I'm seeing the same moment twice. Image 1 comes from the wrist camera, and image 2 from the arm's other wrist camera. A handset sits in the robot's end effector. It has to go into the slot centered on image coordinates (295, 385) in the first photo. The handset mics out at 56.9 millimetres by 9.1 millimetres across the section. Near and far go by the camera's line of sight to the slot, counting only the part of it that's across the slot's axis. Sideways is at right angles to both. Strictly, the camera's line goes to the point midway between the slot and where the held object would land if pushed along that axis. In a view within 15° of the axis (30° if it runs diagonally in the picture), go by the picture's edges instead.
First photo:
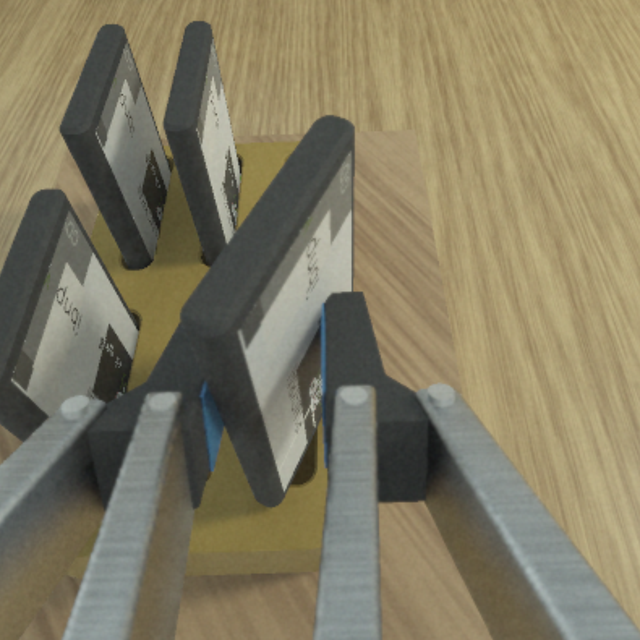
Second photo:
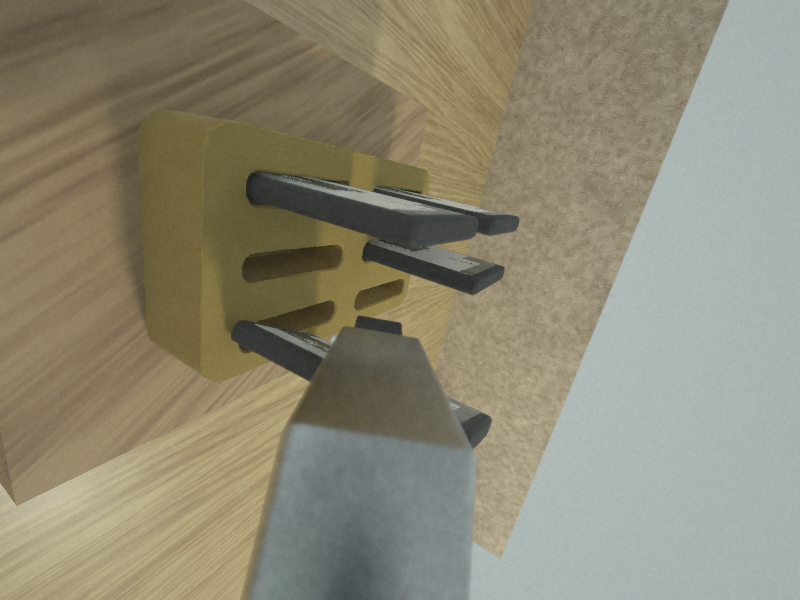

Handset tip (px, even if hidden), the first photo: (307, 415)
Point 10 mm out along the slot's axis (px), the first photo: (292, 372)
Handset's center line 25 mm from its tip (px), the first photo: (302, 379)
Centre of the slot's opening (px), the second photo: (295, 322)
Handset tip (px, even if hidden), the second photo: (278, 337)
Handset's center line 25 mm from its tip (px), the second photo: (321, 358)
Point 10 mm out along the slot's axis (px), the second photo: (310, 330)
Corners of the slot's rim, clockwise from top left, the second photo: (241, 328), (337, 298), (334, 319), (239, 354)
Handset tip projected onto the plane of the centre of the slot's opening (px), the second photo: (277, 336)
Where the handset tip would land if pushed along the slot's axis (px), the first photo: (307, 416)

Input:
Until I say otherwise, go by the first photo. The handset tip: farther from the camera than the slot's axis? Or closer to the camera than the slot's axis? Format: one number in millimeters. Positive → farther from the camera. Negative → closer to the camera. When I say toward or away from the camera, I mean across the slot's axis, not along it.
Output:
-10.7

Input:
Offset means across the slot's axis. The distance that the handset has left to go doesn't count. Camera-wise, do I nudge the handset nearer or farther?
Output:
farther

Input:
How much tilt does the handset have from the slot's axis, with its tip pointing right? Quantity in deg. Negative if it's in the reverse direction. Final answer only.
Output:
0

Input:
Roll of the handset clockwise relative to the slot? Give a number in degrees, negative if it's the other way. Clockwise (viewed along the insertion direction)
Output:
26

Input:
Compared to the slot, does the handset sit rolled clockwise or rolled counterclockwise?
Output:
Clockwise

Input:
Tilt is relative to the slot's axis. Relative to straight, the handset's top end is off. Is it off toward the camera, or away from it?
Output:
away

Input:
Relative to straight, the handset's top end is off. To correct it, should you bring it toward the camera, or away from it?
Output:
toward

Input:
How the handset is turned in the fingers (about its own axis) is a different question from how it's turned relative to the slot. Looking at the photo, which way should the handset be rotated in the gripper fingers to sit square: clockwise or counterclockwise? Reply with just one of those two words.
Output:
counterclockwise

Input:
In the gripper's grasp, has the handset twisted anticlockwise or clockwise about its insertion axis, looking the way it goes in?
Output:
Clockwise
